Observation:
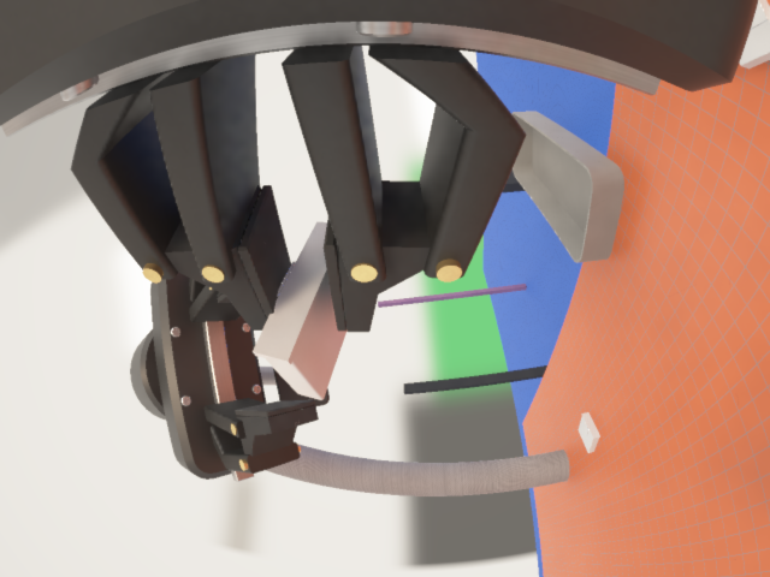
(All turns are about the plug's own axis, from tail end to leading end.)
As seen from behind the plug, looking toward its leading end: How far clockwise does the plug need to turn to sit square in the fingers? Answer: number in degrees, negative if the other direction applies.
-15
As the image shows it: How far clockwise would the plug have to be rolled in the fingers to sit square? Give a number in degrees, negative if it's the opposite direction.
-15
